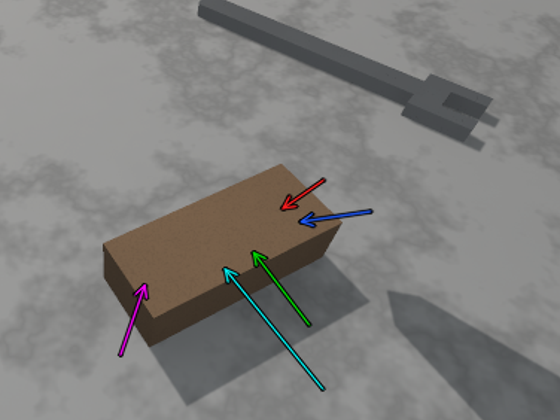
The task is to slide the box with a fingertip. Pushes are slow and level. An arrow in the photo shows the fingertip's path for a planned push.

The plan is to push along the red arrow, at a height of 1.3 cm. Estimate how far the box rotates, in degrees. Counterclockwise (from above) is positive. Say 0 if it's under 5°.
0
